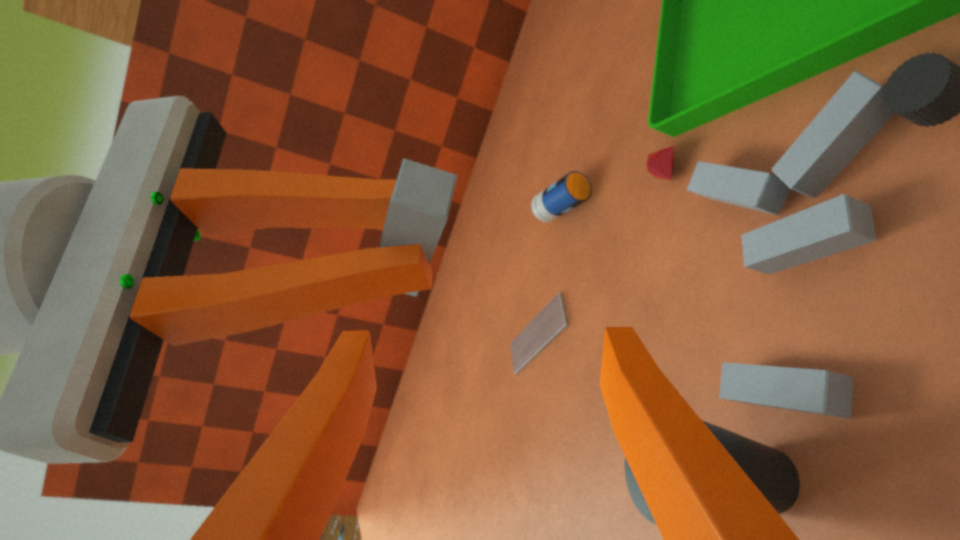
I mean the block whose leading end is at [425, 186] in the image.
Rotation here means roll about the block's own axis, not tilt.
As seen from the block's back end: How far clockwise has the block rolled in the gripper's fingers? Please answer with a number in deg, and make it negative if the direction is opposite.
-9

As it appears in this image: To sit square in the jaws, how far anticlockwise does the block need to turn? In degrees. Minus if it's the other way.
9

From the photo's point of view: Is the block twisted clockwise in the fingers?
yes

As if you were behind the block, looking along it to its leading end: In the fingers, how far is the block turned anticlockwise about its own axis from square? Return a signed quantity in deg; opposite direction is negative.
9
